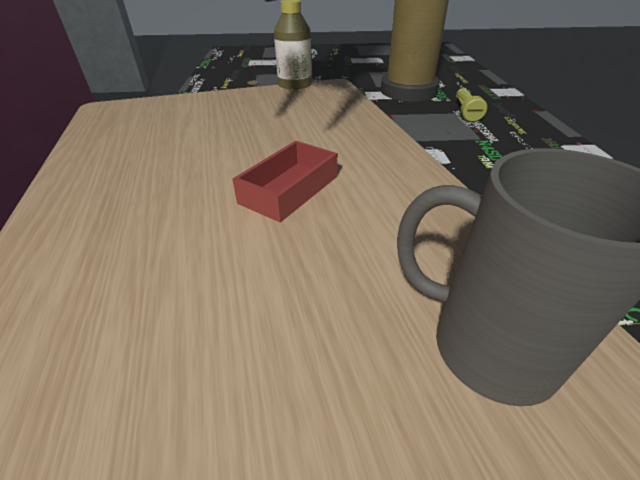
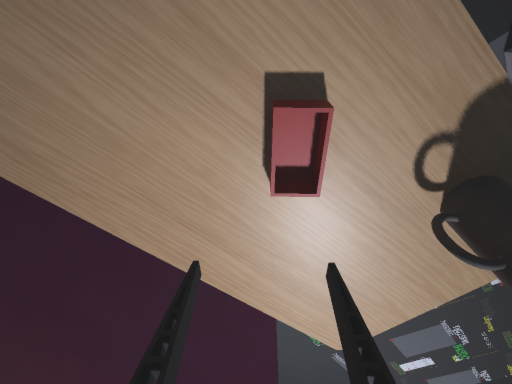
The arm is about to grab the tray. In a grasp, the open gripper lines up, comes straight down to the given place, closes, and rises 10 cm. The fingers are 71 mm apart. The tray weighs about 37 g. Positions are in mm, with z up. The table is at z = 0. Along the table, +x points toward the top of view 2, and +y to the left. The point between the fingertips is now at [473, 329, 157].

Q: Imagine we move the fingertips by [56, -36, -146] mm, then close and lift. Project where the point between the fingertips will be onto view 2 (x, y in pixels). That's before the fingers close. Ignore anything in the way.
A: [303, 101]

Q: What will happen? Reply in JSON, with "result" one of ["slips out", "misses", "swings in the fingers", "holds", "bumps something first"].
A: {"result": "holds"}

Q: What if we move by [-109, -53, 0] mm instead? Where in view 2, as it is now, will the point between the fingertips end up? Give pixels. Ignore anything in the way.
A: [328, 363]

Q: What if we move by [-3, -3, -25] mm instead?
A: [268, 240]

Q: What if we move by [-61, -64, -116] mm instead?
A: [322, 222]
